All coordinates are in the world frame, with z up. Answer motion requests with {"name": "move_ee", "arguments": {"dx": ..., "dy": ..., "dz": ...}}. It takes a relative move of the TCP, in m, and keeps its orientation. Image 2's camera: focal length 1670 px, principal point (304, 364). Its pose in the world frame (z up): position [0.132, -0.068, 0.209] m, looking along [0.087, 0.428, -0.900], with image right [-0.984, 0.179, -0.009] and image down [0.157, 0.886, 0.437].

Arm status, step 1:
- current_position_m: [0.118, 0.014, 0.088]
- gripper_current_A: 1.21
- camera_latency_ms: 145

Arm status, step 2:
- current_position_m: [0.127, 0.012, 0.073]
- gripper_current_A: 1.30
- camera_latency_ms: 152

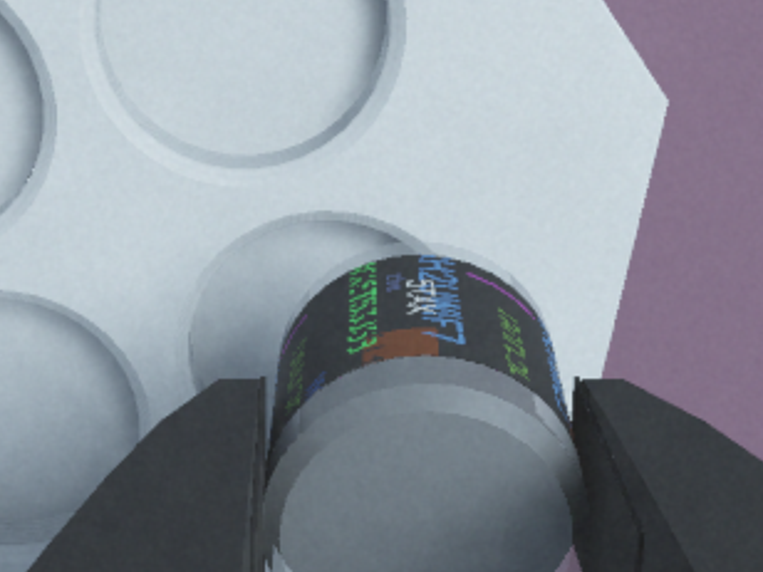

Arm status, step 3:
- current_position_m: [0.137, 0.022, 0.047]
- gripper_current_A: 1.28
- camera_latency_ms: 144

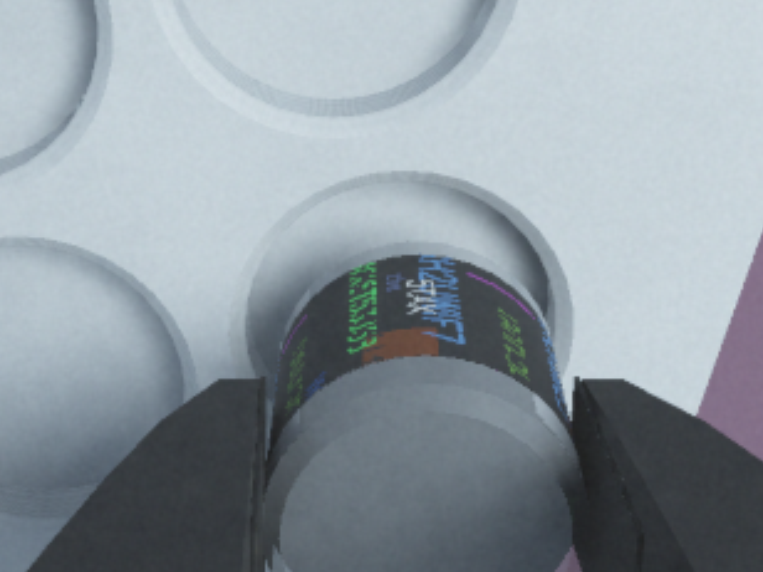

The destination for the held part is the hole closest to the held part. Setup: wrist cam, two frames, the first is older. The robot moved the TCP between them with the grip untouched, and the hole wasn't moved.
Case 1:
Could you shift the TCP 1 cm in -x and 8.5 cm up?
{"name": "move_ee", "arguments": {"dx": -0.010, "dy": 0.000, "dz": 0.085}}

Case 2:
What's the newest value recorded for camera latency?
144 ms

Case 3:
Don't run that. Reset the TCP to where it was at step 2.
{"name": "move_ee", "arguments": {"dx": -0.010, "dy": -0.010, "dz": 0.026}}
